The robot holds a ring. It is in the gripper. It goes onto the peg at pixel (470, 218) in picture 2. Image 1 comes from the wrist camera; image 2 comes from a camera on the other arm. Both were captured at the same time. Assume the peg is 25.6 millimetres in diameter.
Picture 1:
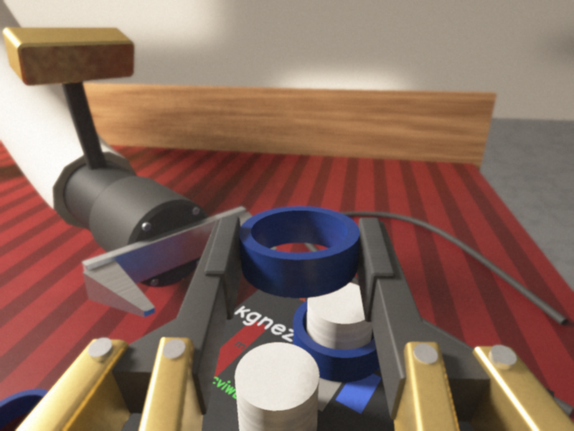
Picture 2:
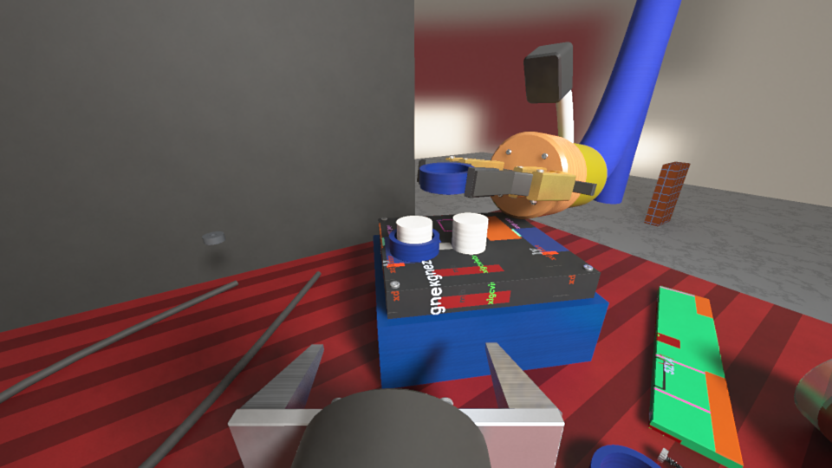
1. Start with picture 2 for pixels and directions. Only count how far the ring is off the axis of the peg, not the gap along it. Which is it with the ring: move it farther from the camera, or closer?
Move it farther from the camera, 11 mm.
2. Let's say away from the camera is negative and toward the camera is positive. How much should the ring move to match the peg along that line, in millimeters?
-11 mm
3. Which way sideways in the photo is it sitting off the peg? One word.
left
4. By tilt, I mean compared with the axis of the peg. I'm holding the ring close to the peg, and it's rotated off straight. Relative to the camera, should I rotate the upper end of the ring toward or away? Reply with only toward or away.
away
